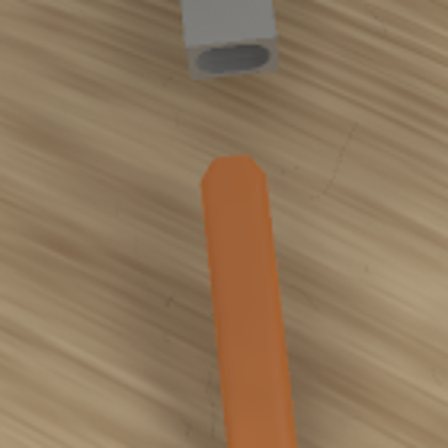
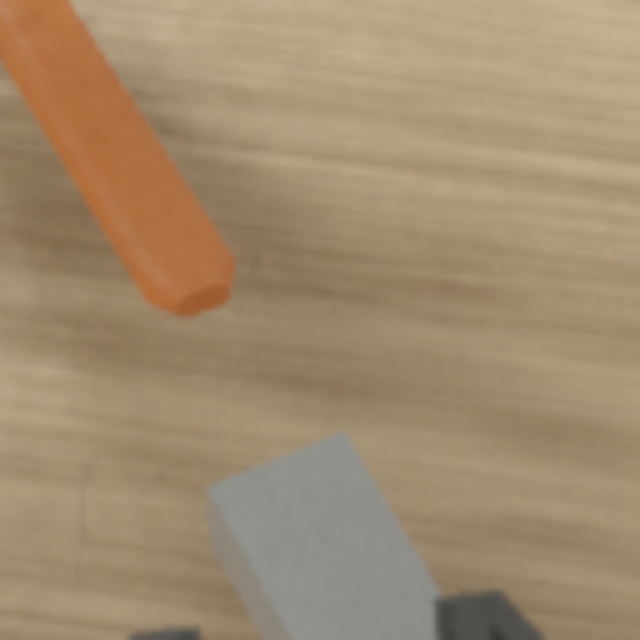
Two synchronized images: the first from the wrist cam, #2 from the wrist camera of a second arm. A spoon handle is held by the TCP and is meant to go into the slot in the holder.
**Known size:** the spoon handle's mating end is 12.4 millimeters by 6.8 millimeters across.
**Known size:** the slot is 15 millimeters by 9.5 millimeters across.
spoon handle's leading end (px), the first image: [231, 160]
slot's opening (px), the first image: [233, 59]
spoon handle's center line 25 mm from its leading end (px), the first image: [244, 285]
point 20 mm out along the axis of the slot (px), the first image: [243, 142]
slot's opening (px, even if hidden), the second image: [276, 487]
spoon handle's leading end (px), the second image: [203, 301]
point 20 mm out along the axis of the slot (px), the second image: [205, 363]
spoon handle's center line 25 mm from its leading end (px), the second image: [122, 171]
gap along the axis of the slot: 25.9 mm
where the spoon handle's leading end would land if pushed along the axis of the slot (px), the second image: [296, 460]
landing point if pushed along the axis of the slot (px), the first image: [218, 49]
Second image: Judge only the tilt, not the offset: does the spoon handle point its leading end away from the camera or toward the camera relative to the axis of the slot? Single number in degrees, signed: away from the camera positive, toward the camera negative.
-5
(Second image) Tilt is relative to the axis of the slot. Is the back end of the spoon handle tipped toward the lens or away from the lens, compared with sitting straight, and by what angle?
Away from the lens, 5°
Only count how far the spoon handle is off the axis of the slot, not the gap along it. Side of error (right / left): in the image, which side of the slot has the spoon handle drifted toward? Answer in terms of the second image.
Right
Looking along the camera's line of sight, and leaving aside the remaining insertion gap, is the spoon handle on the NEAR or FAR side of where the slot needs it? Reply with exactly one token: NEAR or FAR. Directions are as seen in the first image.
NEAR
